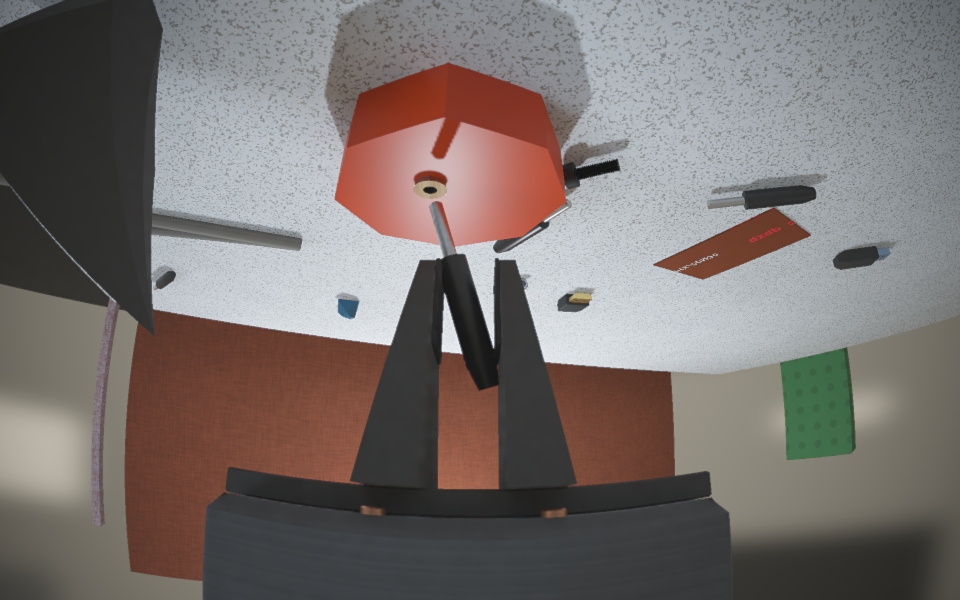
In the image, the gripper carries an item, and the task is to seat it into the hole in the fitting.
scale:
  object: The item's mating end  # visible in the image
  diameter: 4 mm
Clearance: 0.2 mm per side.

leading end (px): x=435, y=203
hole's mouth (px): x=430, y=190
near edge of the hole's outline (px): x=430, y=186
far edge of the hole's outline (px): x=429, y=193
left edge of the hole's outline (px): x=422, y=189
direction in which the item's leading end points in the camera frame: [-0.28, -0.94, 0.21]
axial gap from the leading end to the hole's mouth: 6.6 mm
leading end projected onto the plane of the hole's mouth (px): x=436, y=184
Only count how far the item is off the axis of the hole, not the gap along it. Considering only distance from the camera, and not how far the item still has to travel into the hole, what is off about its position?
It is too close to the camera
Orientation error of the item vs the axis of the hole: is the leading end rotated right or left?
left
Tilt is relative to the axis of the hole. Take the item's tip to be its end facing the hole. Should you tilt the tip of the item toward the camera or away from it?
away
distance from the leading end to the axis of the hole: 3.7 mm
